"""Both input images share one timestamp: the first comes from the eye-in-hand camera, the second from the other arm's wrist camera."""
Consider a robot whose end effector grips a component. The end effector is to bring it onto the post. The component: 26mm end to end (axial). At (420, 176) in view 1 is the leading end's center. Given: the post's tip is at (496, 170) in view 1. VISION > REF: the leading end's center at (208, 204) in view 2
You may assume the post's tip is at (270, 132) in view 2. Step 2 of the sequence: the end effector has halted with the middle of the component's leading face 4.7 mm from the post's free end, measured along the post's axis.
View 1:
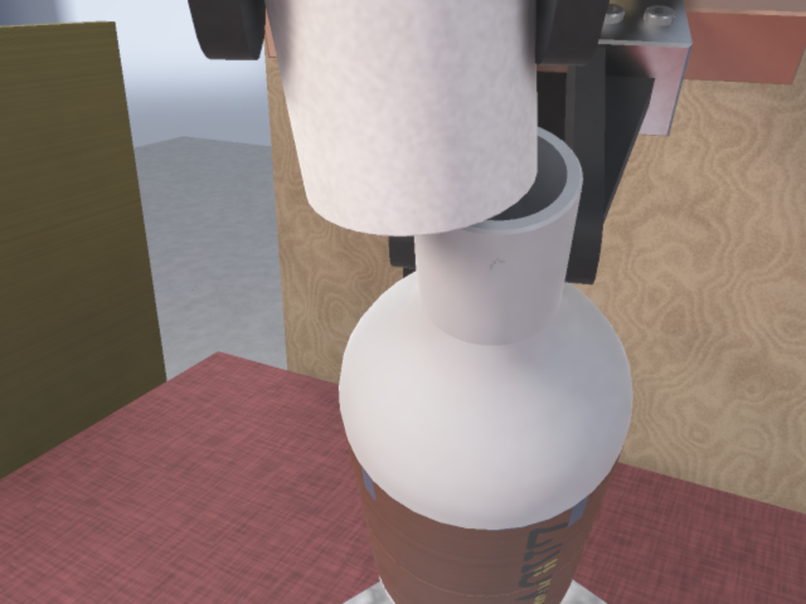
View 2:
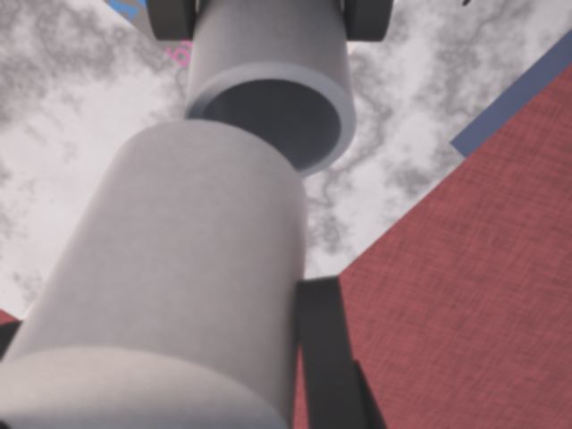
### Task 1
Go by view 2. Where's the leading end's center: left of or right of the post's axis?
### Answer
Left
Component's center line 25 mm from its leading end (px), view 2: (148, 414)
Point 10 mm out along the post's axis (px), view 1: (500, 93)
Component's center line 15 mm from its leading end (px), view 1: (403, 22)
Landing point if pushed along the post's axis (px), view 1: (421, 209)
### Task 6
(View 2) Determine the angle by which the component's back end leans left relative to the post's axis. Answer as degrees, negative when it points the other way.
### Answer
+7
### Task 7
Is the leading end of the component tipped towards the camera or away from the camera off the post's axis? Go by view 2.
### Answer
Away
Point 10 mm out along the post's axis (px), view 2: (271, 209)
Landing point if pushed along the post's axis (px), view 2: (210, 172)
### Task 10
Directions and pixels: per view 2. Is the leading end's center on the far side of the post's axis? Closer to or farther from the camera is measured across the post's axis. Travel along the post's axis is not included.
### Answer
Yes
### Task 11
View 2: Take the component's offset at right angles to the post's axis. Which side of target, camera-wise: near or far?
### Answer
Far.
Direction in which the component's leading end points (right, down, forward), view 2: [0.08, -0.67, 0.74]
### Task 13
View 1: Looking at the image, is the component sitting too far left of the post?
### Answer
Yes
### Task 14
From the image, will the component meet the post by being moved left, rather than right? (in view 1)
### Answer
No
